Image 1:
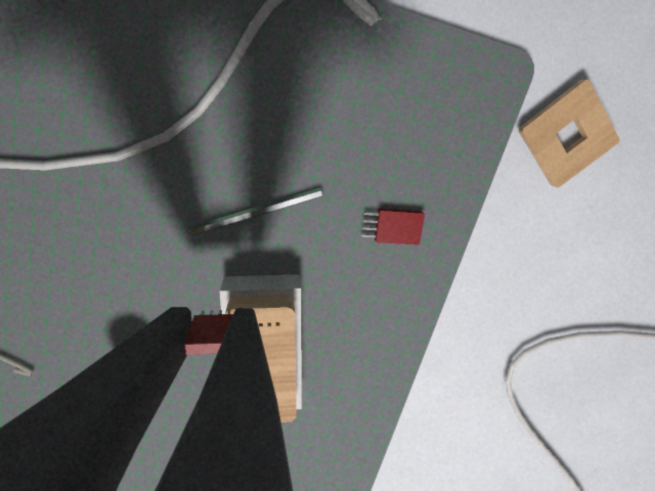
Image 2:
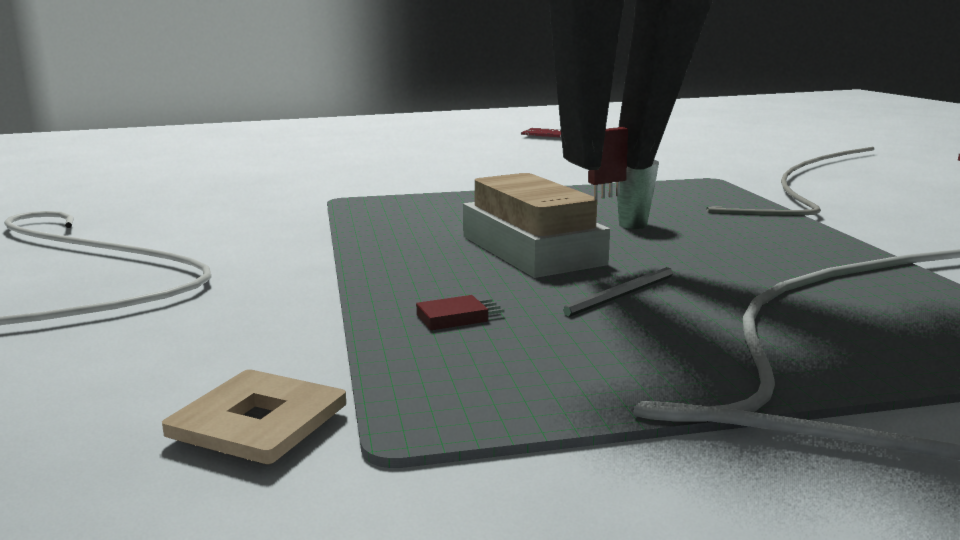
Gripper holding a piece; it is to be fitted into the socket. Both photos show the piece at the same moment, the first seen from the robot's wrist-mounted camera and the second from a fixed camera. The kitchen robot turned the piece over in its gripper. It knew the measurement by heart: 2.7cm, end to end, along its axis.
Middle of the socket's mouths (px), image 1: (265, 324)
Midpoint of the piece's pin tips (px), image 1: (216, 311)
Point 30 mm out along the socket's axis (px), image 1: (262, 367)
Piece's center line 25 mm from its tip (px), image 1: (208, 345)
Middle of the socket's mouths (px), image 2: (555, 199)
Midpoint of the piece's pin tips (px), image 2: (606, 197)
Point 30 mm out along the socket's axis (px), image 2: (557, 124)
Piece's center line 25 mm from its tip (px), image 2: (608, 135)
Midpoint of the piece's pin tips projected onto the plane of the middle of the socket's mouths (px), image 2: (606, 198)
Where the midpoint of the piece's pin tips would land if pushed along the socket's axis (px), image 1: (216, 311)
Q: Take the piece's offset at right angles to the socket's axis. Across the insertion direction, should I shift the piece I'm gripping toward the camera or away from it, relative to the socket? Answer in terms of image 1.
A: I should shift it away from the camera.
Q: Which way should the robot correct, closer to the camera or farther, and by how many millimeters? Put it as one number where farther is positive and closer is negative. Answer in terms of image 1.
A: +3.3 mm
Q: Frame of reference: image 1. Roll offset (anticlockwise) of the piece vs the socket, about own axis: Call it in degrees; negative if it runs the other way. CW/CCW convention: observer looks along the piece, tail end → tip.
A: -1
